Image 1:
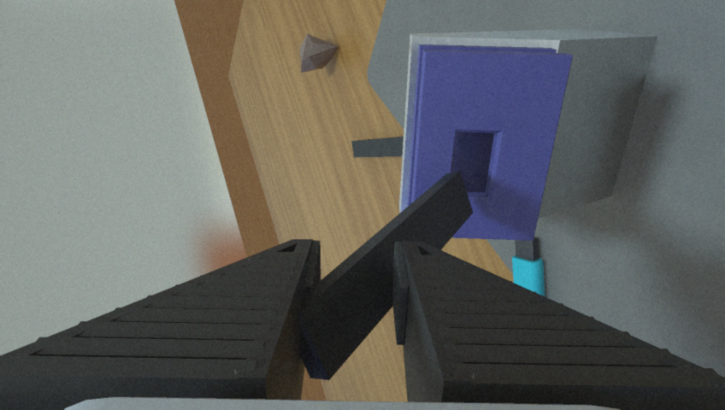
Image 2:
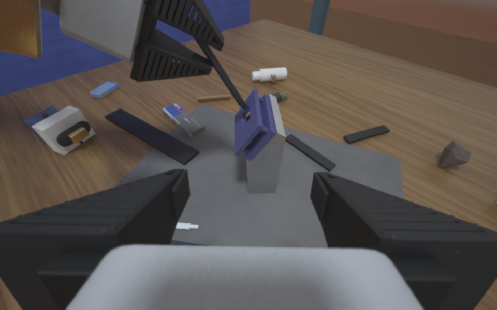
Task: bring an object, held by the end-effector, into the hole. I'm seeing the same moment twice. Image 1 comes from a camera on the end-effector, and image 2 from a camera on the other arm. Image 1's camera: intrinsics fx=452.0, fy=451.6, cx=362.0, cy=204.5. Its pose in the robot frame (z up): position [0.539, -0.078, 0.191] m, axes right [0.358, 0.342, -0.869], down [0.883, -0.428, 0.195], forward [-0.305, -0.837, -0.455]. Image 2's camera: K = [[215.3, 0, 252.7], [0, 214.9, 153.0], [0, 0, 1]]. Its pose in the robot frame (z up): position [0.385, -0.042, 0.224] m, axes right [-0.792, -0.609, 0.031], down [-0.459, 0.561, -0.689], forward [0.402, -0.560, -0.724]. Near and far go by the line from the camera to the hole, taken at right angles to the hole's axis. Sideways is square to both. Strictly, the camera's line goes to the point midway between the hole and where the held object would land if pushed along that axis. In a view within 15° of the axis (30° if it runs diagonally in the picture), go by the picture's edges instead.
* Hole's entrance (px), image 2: (245, 115)
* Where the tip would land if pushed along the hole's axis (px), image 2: (247, 108)

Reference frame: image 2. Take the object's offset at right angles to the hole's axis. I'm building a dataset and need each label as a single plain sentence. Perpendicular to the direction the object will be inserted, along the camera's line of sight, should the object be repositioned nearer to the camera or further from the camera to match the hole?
It should be repositioned nearer to the camera.

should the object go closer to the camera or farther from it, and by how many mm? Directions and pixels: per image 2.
closer to the camera, 3.9 mm

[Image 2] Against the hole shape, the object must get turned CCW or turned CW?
CW

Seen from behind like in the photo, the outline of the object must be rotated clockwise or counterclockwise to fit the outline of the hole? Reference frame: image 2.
clockwise
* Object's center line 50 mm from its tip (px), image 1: (384, 268)
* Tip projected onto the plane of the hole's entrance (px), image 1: (458, 186)
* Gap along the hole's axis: 4.6 mm

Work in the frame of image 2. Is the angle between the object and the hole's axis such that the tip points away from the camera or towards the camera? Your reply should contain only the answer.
Away

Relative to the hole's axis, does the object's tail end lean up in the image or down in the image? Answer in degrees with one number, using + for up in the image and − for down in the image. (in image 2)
26

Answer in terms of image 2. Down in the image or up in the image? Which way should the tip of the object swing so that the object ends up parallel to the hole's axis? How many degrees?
Up, 26 degrees
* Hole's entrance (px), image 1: (473, 166)
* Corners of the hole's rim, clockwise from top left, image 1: (458, 132), (498, 134), (488, 198), (450, 197)
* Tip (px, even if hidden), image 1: (460, 192)

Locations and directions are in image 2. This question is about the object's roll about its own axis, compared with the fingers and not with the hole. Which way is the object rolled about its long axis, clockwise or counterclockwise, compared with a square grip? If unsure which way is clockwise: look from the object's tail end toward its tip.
Counterclockwise
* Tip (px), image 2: (243, 106)
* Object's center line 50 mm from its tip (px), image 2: (215, 63)
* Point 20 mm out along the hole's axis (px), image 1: (488, 192)

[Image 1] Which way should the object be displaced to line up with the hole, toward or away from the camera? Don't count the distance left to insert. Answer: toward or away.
toward

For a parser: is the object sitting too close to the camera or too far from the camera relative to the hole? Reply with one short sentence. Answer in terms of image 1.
It is too far from the camera.
